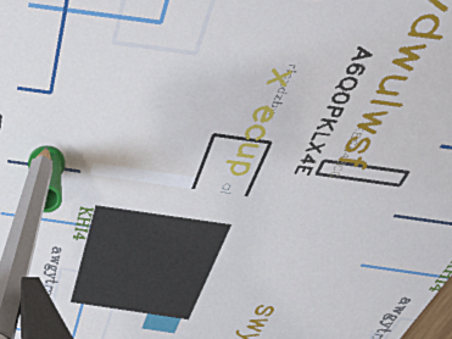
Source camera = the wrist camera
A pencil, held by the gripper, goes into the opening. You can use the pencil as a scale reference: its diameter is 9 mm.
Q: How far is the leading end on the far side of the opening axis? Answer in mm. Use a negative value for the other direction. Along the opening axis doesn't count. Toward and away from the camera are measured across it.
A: -25.7

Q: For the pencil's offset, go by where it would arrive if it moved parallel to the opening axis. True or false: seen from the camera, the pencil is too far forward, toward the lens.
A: True

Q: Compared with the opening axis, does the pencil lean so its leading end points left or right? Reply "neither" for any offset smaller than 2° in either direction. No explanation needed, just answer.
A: Right

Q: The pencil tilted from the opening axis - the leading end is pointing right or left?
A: Right
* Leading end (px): (46, 148)
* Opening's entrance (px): (45, 199)
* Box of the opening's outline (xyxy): [33, 189, 57, 209]
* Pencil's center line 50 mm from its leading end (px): (28, 216)
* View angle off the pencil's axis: 26°
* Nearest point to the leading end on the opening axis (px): (45, 201)
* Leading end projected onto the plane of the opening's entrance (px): (46, 146)
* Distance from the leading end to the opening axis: 25.7 mm
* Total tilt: 6°
